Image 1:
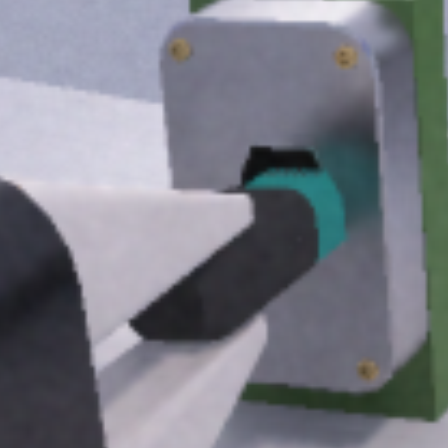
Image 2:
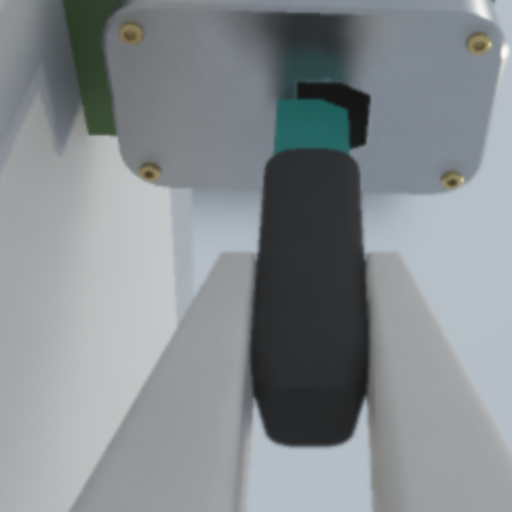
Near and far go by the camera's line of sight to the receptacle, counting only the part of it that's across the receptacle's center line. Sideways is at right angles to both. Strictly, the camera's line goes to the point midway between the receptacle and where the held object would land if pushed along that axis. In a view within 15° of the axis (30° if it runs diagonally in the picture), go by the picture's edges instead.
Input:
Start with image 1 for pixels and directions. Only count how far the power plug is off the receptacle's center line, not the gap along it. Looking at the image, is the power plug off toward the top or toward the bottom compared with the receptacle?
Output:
It's off toward the bottom of the image.
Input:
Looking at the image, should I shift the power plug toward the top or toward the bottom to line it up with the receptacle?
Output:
Shift it toward the top of the image.
